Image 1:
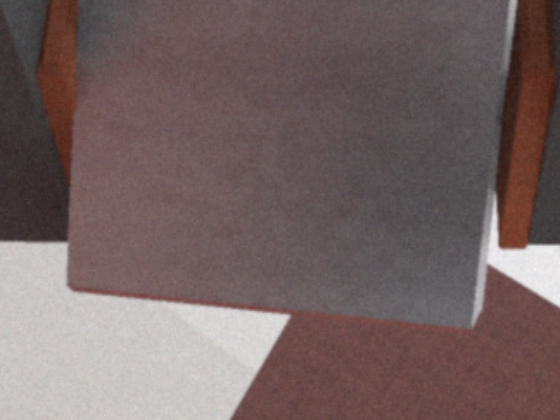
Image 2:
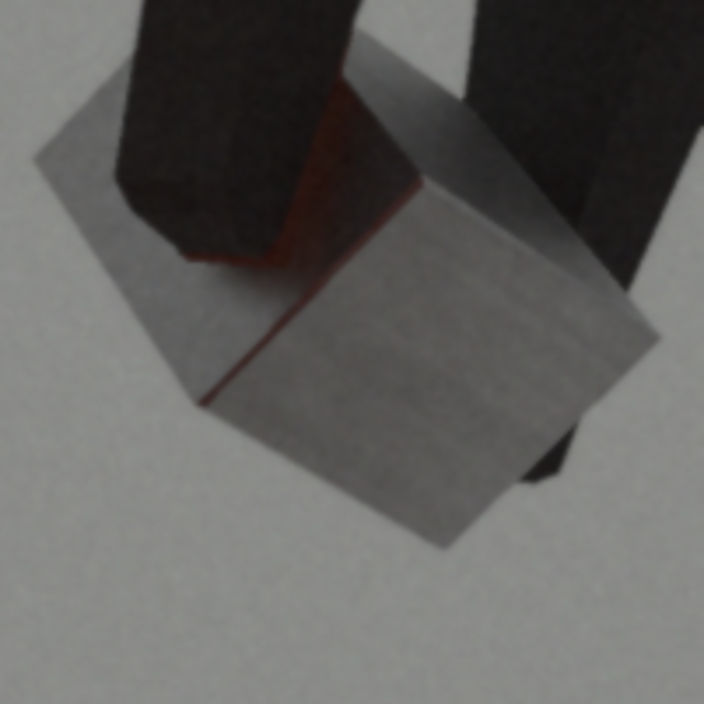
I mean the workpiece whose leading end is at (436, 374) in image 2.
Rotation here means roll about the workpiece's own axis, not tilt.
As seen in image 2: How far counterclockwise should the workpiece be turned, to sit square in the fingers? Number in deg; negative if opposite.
-7
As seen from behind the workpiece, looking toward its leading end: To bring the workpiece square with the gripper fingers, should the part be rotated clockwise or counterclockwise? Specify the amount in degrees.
counterclockwise, 7 degrees
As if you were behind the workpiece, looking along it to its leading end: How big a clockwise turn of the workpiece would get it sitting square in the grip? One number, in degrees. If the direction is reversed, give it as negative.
-7
